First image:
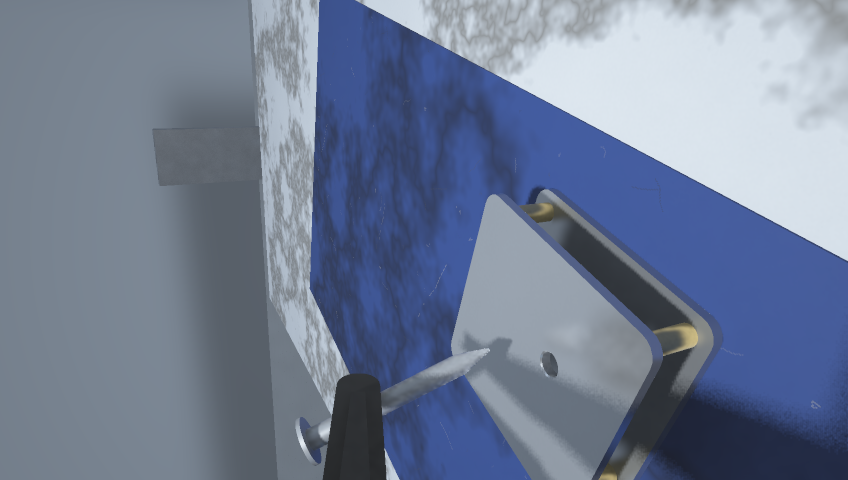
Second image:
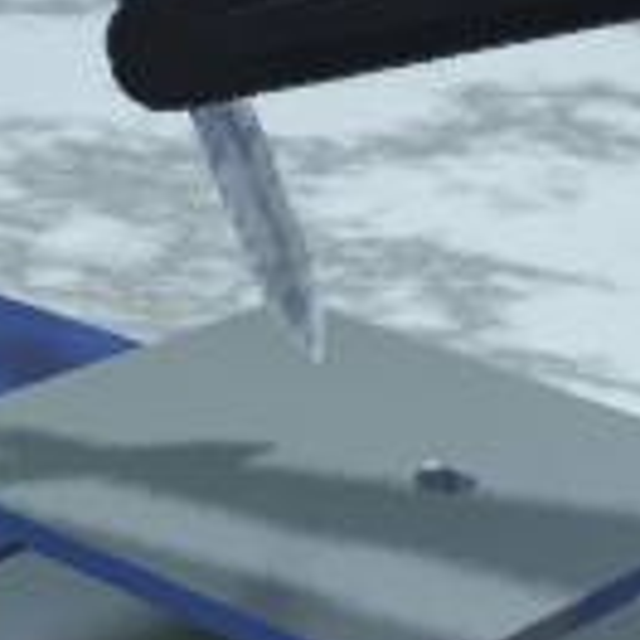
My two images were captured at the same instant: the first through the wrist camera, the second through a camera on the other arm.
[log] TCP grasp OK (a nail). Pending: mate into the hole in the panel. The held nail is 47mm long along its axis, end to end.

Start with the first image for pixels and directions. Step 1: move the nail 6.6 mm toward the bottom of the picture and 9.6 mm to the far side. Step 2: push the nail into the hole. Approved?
No. That move goes the wrong way. Tilt the nail's back end 12 degrees toward the top of the picture and 25 degrees to the near side, pivoting on its tip. Shift the nail 6.6 mm toward the bottom of the picture and 9.6 mm to the near side. Then push it straight in.
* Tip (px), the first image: (489, 349)
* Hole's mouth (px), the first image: (548, 364)
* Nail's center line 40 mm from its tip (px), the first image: (334, 427)
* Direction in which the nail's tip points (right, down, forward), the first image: [0.90, -0.43, 0.09]
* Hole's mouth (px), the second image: (441, 478)
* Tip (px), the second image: (318, 359)
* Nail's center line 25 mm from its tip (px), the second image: (228, 126)
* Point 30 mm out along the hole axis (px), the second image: (469, 135)
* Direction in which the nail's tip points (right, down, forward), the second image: [0.33, 0.80, 0.50]
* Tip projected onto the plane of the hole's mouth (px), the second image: (311, 449)
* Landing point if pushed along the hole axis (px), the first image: (518, 342)
